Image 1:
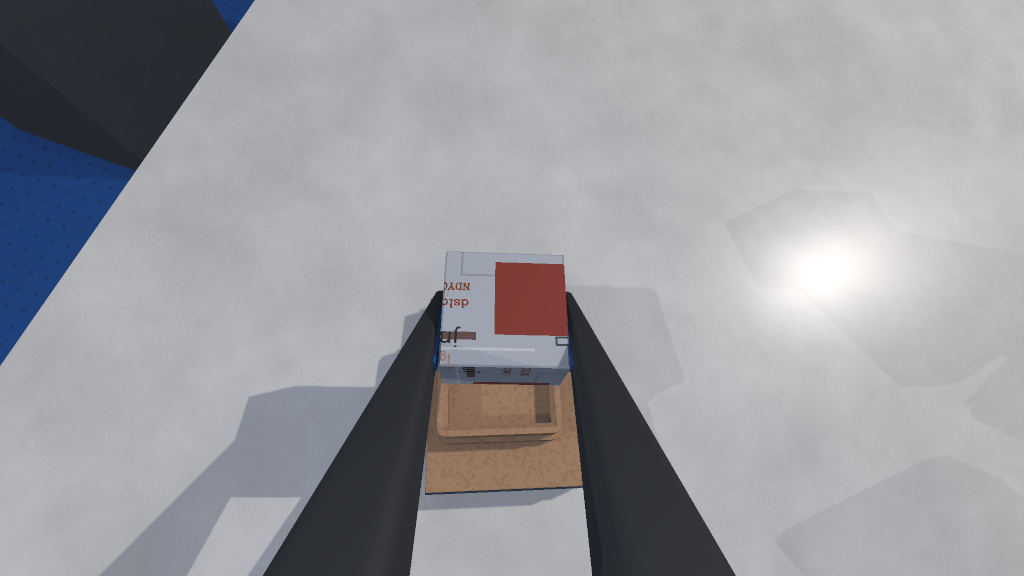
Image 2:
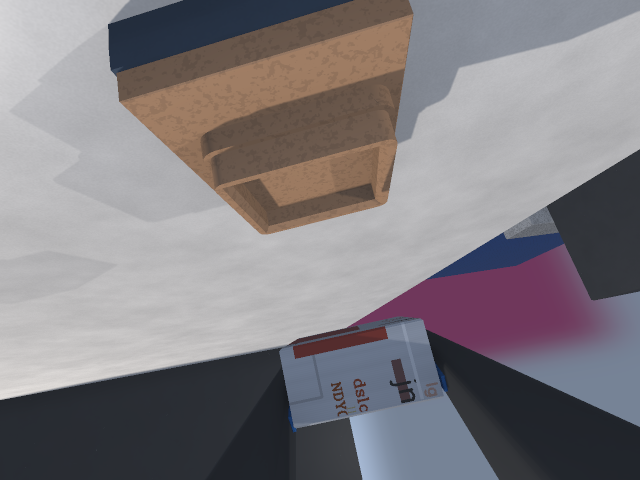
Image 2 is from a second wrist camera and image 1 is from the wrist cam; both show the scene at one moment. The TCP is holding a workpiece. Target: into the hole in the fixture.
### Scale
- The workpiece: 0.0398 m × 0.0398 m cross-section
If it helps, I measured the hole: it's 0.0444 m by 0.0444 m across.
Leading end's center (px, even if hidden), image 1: (501, 329)
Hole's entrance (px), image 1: (498, 372)
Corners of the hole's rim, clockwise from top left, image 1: (448, 325), (545, 323), (552, 422), (447, 425)
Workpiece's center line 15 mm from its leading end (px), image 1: (504, 313)
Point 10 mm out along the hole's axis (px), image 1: (499, 366)
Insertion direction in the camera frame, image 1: [-0.07, 0.39, 0.92]
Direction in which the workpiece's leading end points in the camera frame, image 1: [-0.07, 0.44, 0.89]
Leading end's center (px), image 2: (348, 330)
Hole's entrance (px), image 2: (315, 197)
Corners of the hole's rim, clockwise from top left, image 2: (231, 189), (381, 149), (376, 203), (269, 230)
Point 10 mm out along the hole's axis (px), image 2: (321, 224)
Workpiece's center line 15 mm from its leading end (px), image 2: (359, 377)
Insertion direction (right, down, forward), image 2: [-0.21, -0.94, 0.25]
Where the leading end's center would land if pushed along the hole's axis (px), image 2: (318, 202)
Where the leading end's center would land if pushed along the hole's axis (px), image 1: (497, 361)
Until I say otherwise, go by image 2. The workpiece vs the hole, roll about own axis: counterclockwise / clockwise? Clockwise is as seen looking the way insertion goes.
Clockwise
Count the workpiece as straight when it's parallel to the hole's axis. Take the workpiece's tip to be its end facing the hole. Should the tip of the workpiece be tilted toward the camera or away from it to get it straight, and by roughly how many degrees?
Away from the camera, 4°
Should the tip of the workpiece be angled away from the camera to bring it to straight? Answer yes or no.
yes
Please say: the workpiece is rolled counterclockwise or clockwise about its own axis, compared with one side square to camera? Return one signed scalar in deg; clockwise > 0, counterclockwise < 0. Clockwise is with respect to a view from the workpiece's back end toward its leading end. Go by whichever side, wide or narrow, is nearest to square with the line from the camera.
0
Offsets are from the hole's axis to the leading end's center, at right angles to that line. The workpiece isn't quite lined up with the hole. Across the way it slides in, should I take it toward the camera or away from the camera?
toward
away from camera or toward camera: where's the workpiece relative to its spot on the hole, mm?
away from camera, 5 mm
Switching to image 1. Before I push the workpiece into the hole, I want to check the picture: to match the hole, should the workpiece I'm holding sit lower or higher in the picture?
lower
